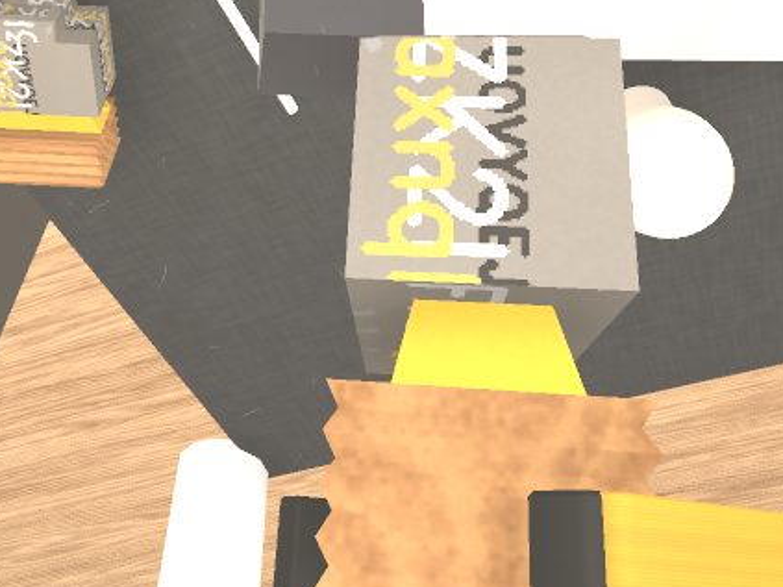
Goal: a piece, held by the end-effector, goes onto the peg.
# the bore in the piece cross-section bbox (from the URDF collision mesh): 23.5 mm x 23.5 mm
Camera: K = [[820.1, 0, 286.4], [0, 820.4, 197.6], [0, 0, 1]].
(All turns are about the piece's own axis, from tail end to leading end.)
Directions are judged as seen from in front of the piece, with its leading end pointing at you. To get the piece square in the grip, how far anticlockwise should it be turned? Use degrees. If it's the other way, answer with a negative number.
28

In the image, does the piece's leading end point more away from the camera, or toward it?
away

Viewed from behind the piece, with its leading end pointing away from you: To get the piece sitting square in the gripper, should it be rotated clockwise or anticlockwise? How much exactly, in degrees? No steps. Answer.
28° clockwise
